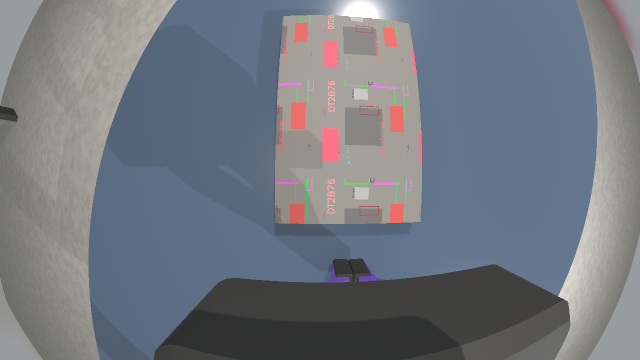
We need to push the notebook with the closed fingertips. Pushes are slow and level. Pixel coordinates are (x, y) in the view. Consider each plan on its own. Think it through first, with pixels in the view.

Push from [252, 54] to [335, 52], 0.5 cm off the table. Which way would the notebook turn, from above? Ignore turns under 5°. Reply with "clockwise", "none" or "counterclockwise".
Center of mass: [350, 109]
Looking along the push, its line passes 4.0 cm left of the center of mass.
Pushing on the left turns it clockwise.
Answer: clockwise

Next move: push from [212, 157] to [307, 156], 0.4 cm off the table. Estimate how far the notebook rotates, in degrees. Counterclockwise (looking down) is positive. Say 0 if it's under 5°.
Center of mass: [350, 109]
Looking along the push, its line passes 2.9 cm right of the center of mass.
Pushing on the right turns it counterclockwise.
Answer: 13

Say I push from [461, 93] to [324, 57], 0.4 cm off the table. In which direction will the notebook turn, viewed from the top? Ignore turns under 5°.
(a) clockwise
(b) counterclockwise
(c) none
Center of mass: [350, 109]
Looking along the push, its line passes 3.3 cm right of the center of mass.
Pushing on the right turns it counterclockwise.
Answer: b

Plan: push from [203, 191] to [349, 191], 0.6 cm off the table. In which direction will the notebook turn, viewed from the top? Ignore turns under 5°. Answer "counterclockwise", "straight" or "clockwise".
Center of mass: [350, 109]
Looking along the push, its line passes 4.9 cm right of the center of mass.
Pushing on the right turns it counterclockwise.
Answer: counterclockwise

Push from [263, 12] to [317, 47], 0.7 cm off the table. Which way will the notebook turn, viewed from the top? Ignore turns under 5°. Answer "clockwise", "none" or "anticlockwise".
Center of mass: [350, 109]
Looking along the push, its line passes 1.9 cm left of the center of mass.
Pushing on the left turns it clockwise.
Answer: clockwise
